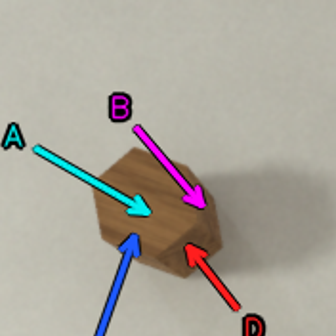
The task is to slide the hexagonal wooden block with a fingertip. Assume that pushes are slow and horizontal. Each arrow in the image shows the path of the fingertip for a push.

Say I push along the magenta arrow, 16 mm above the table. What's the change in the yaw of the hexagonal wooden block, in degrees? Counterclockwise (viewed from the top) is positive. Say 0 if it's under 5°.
-52
